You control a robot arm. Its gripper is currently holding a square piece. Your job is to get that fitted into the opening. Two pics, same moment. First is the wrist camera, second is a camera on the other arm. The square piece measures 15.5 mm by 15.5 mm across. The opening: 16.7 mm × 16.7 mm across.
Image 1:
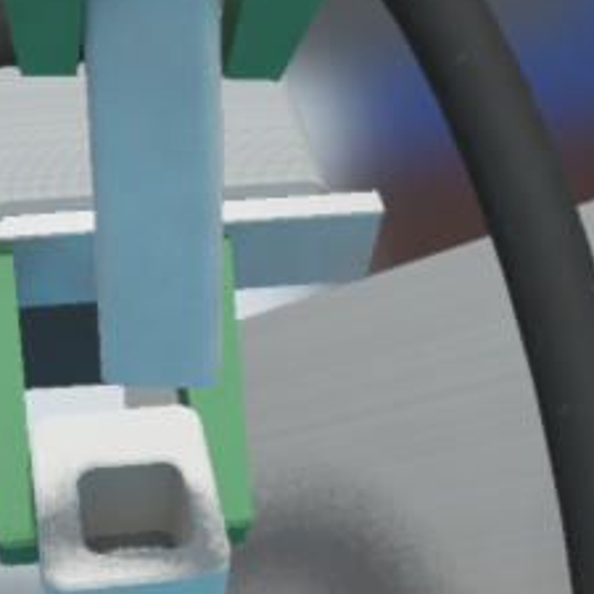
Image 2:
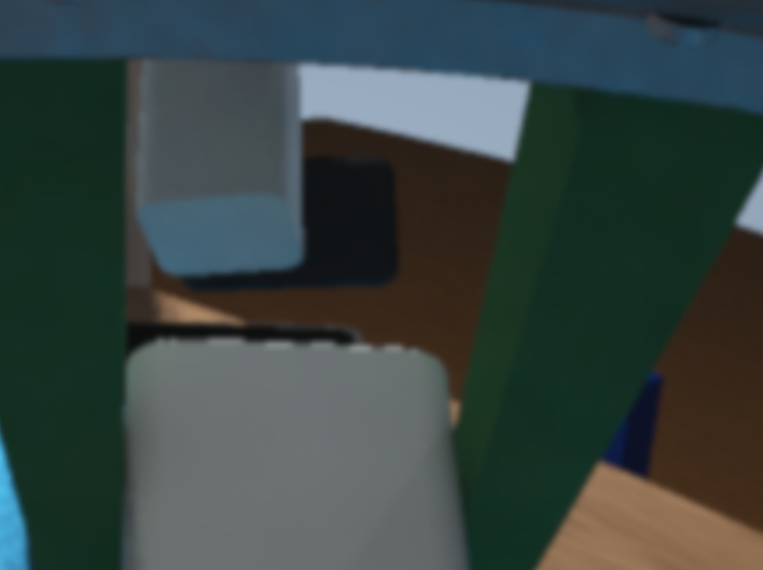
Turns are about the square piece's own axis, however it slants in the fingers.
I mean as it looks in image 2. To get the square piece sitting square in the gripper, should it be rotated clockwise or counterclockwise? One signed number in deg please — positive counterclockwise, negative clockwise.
-10

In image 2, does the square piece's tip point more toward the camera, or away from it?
Toward
